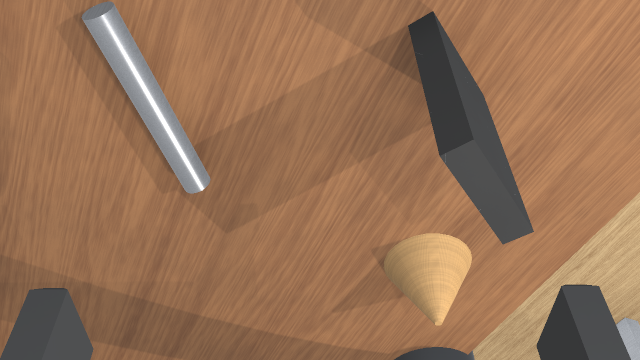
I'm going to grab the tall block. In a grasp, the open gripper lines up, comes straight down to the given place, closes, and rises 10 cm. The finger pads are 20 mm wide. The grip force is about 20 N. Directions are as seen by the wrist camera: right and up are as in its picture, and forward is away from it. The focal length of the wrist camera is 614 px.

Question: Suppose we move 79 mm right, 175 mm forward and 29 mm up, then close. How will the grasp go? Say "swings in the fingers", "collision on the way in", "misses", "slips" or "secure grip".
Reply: secure grip

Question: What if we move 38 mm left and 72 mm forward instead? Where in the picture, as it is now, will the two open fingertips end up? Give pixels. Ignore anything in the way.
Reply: [49, 264] and [342, 262]

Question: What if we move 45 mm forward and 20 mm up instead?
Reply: [147, 205] and [485, 203]
